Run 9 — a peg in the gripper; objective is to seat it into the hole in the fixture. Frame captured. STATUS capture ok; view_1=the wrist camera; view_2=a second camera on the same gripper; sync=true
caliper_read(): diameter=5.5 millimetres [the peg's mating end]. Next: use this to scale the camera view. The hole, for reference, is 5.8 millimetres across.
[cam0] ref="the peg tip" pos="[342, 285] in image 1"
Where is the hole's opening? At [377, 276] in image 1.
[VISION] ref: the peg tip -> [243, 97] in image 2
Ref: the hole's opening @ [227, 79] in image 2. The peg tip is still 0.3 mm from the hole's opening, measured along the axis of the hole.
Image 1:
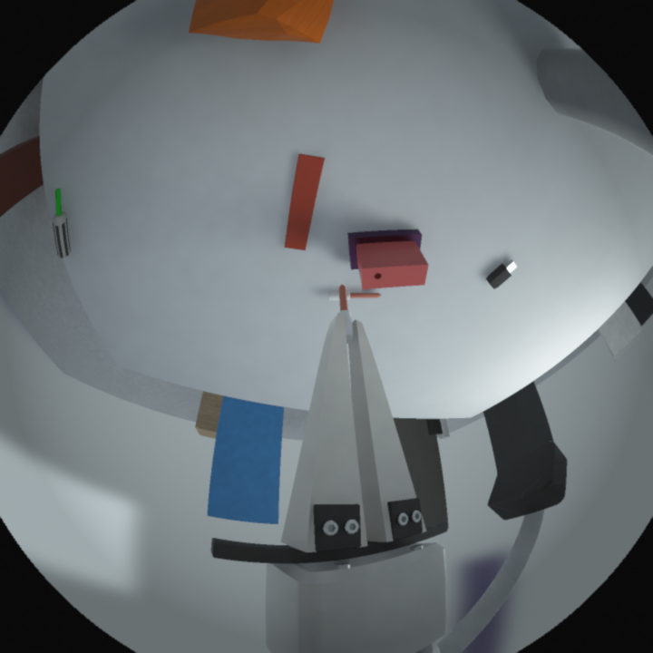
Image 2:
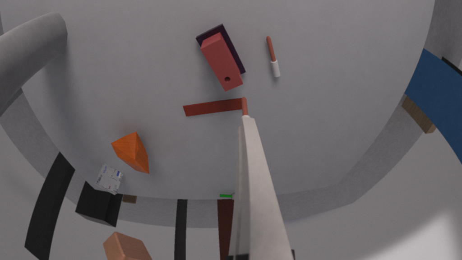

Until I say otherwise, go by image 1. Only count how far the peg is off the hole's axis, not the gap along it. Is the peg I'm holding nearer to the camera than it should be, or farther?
It's farther than it should be.

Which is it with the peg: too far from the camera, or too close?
Too far from the camera, 3 mm.

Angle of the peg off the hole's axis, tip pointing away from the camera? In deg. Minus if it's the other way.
4.8

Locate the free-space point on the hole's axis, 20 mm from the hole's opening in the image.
[382, 293]

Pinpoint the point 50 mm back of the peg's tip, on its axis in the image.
[345, 332]

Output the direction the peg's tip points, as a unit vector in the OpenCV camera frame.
[0.00, -0.71, 0.71]

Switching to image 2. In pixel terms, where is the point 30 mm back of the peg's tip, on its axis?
[245, 115]

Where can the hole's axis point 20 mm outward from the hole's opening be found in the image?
[228, 89]

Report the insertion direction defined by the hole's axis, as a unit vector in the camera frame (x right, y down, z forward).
[-0.08, -0.68, 0.73]

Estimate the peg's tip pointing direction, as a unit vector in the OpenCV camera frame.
[0.00, -0.71, 0.71]

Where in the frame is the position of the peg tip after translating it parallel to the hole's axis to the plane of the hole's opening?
[243, 97]

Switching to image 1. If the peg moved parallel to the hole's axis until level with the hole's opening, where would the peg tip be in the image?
[342, 285]

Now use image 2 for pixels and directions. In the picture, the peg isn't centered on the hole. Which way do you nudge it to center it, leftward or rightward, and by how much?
Leftward, 13 mm

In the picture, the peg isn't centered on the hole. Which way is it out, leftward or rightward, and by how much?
Rightward, 13 mm
